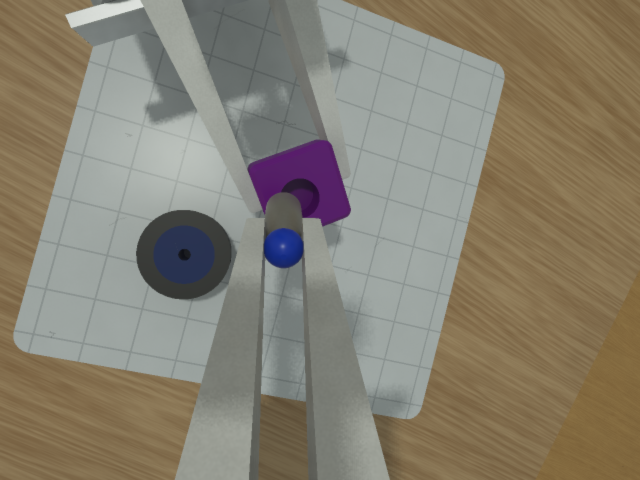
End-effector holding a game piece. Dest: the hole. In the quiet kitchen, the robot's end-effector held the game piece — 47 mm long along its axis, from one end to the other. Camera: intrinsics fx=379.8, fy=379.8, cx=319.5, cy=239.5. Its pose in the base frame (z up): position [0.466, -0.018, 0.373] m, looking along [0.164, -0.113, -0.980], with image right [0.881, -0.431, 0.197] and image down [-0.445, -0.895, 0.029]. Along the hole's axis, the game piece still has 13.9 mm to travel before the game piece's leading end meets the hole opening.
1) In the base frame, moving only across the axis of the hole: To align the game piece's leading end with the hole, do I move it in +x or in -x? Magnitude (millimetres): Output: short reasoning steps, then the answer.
Move right ≈ 9.7 mm, along [0.92, -0.38, -0.03]
Move down in the image ≈ -1.5 mm, along [-0.38, -0.89, -0.25]
x: 9.7 × 0.92 + -1.5 × -0.38 = 9.5 mm
Answer: +x, 9.5 mm

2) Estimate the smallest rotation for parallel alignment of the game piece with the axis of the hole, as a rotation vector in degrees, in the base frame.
[-3, 10, 2]

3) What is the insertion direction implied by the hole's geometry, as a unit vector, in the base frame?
[0.07, 0.24, -0.97]

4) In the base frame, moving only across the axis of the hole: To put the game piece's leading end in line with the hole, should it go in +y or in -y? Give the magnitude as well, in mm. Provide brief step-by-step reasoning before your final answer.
Move right ≈ 9.7 mm, along [0.92, -0.38, -0.03]
Move down in the image ≈ -1.5 mm, along [-0.38, -0.89, -0.25]
y: 9.7 × -0.38 + -1.5 × -0.89 = -2.4 mm
Answer: -y, 2.4 mm

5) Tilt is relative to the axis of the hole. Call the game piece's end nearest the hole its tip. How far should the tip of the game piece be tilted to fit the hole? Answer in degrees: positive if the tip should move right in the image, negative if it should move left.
-9°

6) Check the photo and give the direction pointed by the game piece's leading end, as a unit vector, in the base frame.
[0.25, 0.29, -0.92]

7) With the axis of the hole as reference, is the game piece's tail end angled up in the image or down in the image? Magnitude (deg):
Down, 7°

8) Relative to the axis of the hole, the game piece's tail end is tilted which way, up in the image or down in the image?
Down

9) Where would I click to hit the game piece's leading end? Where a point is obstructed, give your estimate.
(283, 208)

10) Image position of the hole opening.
(299, 198)

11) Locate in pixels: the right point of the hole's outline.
(319, 197)

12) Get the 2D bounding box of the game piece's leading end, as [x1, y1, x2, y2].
[267, 193, 299, 223]

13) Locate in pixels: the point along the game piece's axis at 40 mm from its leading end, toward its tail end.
(283, 247)

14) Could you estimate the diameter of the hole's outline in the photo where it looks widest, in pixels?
41 px

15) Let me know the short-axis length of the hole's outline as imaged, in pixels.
39 px

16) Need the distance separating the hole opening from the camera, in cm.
17.9 cm

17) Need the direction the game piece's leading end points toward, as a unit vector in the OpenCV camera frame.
[-0.09, -0.40, 0.91]

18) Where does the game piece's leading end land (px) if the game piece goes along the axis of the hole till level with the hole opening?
(279, 202)
